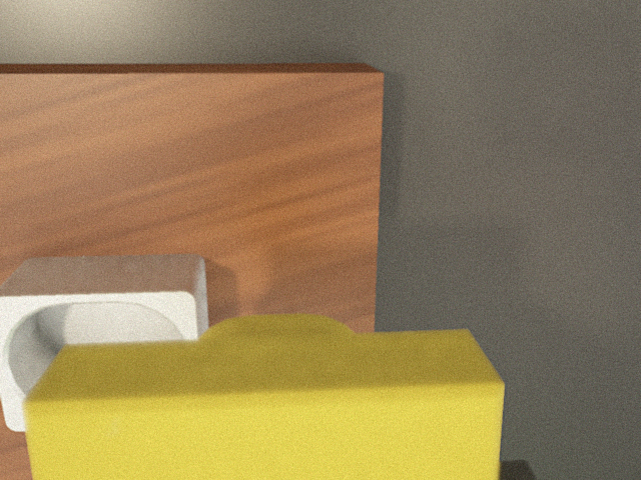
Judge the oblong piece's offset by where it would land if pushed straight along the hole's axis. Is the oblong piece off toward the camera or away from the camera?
toward the camera

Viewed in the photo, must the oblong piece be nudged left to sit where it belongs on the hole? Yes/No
Yes

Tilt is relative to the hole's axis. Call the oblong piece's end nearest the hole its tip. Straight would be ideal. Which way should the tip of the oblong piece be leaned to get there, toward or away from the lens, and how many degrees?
Toward the lens, 3°

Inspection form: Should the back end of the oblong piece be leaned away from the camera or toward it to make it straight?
The back end should be leaned 3° away from the camera.

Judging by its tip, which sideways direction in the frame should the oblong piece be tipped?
Left

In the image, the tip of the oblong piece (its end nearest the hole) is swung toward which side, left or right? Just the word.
right
